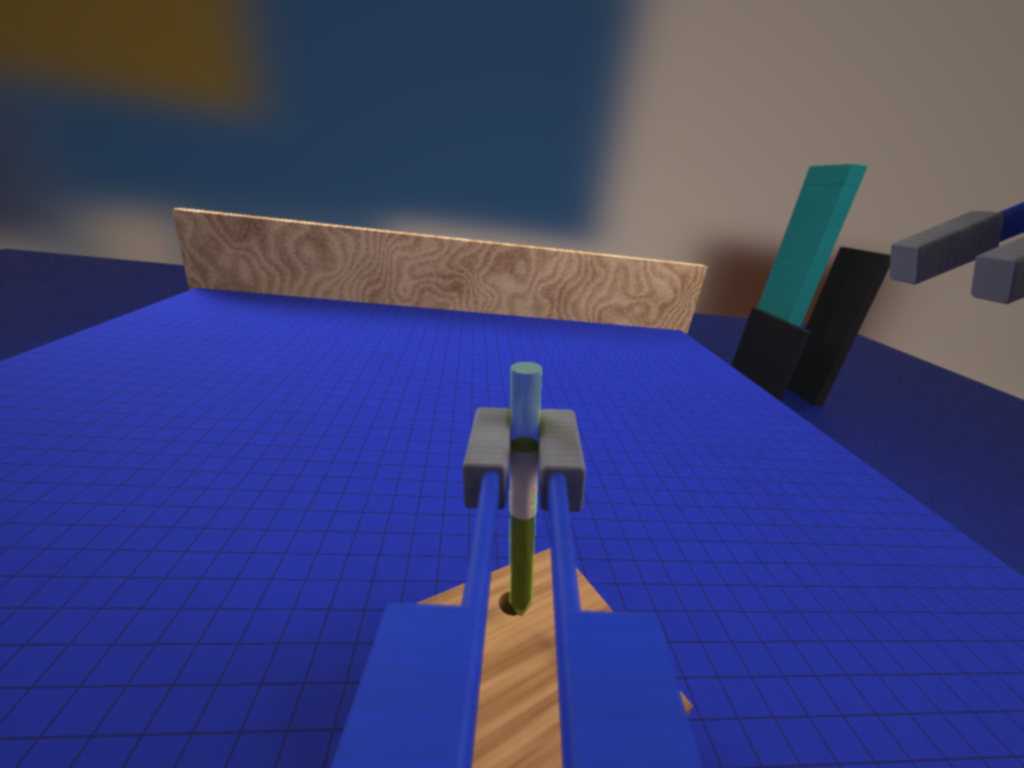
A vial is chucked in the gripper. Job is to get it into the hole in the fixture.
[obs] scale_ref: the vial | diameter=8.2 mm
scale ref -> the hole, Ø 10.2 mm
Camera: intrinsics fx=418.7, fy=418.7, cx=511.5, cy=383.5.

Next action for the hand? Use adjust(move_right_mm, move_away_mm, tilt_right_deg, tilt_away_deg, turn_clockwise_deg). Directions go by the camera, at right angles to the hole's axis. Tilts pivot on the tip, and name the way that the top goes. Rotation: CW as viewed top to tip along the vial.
adjust(-3.7, 6.3, 6, 1, 0)
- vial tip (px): [520, 613]
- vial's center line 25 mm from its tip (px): [521, 562]
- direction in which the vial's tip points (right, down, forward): [-0.01, 0.91, 0.42]
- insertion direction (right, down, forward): [-0.11, 0.90, 0.42]
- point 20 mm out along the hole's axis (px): [518, 564]
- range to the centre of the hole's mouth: 17.7 cm

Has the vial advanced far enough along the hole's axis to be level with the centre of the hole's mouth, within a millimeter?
no
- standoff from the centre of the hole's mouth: 3.9 mm
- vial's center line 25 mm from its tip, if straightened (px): [529, 563]
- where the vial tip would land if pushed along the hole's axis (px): [519, 620]
